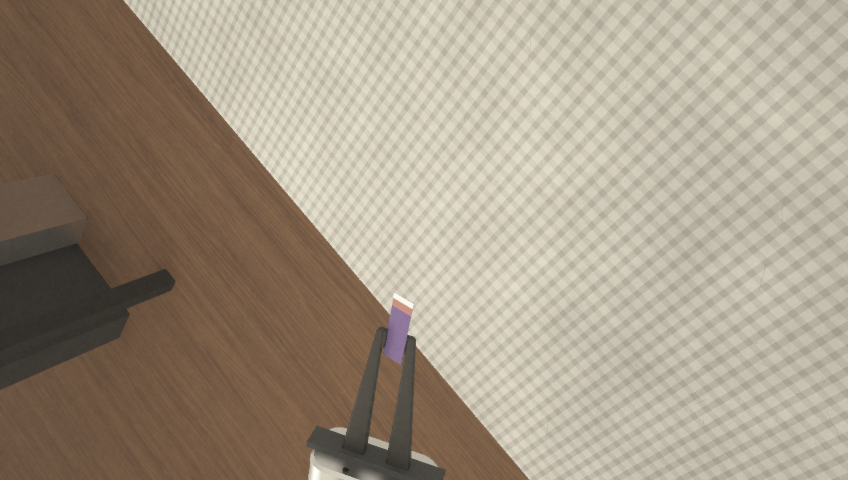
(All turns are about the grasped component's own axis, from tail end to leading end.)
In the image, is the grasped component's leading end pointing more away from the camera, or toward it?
toward
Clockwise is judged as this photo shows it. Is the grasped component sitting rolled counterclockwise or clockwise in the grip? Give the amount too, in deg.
clockwise, 19 degrees
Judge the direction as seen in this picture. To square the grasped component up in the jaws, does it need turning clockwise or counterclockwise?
counterclockwise
